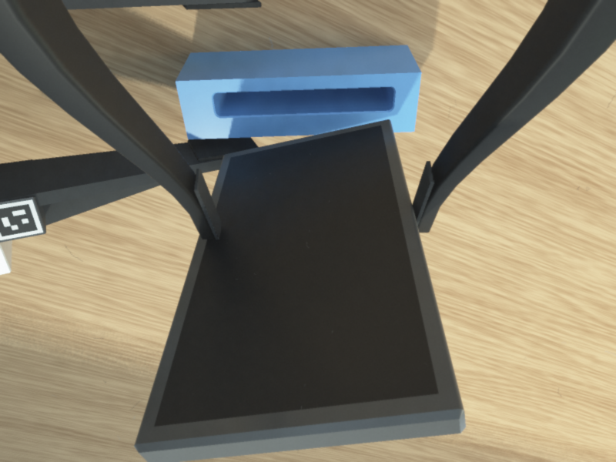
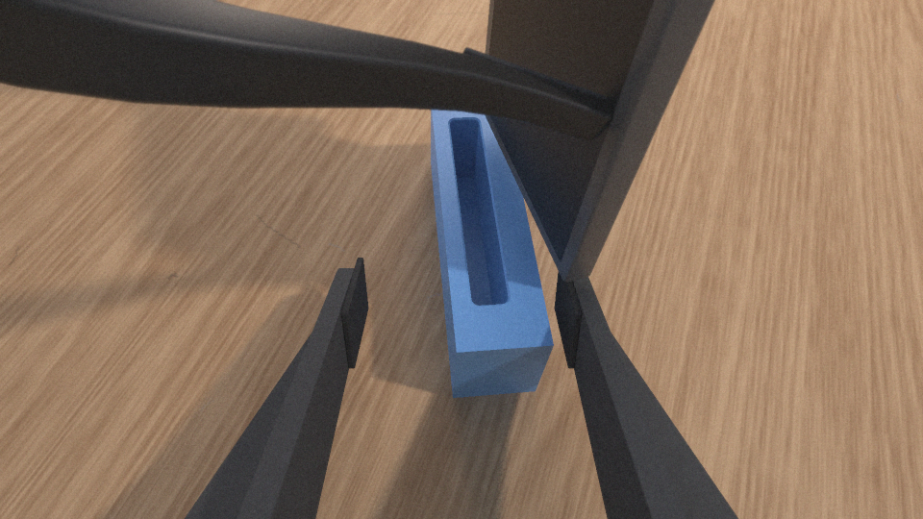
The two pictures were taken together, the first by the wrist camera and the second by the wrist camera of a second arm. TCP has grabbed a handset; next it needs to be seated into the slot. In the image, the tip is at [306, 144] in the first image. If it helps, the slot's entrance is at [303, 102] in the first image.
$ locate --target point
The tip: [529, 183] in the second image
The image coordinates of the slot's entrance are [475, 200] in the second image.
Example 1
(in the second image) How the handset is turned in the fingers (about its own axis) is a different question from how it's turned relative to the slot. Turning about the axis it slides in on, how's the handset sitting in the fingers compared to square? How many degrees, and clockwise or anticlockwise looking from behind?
12 degrees anticlockwise

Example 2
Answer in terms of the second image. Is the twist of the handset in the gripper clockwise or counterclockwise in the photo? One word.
counterclockwise

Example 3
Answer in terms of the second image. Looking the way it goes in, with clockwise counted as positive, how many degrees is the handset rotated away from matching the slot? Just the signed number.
-12

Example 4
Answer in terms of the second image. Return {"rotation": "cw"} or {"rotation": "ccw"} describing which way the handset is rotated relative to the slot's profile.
{"rotation": "ccw"}

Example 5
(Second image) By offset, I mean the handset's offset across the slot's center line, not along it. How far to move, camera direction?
4.6 mm toward the camera.

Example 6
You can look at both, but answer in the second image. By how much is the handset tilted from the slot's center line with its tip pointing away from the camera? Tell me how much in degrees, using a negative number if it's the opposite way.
+2

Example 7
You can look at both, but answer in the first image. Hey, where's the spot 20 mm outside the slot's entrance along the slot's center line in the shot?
[303, 125]

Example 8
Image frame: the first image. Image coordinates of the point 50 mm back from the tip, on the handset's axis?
[303, 218]

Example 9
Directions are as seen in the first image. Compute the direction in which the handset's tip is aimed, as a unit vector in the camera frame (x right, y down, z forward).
[0.02, -0.63, 0.77]

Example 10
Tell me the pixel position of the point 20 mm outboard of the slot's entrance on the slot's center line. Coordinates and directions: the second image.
[480, 154]

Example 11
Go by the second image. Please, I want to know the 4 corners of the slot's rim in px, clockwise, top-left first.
[449, 119], [478, 118], [509, 302], [472, 304]

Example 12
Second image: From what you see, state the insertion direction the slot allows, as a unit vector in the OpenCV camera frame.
[-0.04, 0.56, 0.83]

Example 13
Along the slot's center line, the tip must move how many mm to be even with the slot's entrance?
5.9 mm

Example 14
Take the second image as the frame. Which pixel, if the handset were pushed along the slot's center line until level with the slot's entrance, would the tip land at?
[526, 196]

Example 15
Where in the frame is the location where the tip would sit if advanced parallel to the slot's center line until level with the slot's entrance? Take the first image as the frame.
[306, 137]

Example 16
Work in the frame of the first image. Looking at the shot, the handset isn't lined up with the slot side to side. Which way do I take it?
Left

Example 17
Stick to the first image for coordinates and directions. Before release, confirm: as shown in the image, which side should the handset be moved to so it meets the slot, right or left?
Left
